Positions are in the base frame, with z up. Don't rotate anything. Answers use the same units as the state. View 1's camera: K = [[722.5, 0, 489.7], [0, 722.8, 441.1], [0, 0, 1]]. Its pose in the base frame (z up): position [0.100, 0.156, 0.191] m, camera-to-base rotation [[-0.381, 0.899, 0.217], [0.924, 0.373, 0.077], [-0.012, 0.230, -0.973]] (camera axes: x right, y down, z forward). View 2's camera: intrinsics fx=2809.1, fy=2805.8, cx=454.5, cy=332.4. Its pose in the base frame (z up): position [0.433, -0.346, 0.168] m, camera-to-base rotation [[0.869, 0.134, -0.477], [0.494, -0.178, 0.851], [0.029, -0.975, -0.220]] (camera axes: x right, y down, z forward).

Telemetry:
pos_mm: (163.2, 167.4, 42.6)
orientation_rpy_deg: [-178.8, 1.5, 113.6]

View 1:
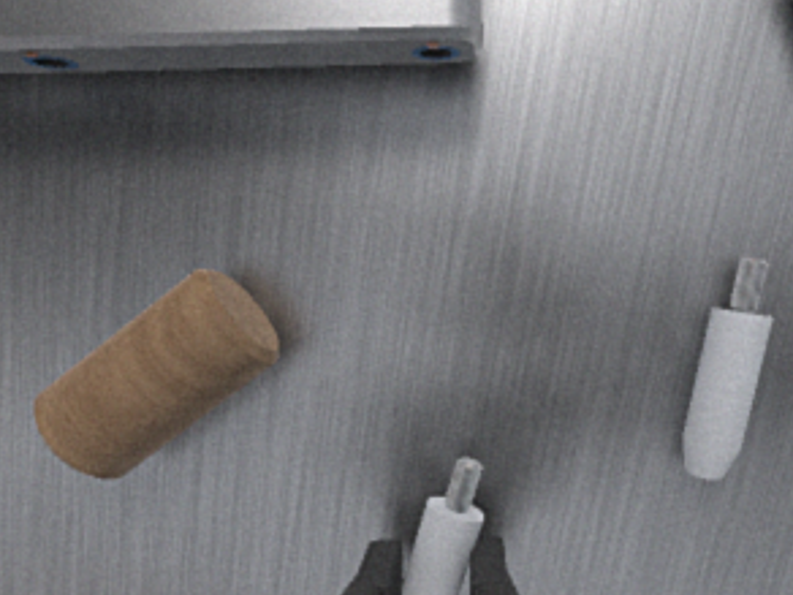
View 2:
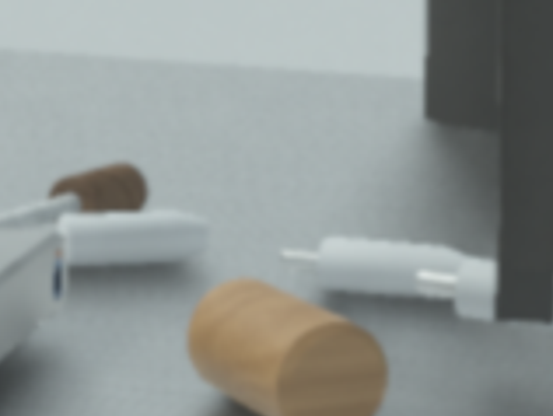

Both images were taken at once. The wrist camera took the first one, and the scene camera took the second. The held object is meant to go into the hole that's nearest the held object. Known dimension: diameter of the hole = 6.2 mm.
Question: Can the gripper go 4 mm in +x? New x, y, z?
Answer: (167.2, 167.4, 42.6)
